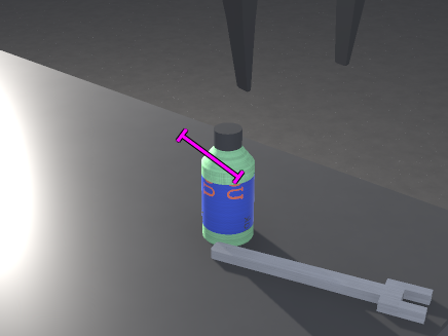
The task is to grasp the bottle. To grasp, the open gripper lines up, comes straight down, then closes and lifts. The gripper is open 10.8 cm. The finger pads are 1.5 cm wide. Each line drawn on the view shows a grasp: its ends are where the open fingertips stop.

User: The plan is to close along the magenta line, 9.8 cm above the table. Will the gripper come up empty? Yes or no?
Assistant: Yes
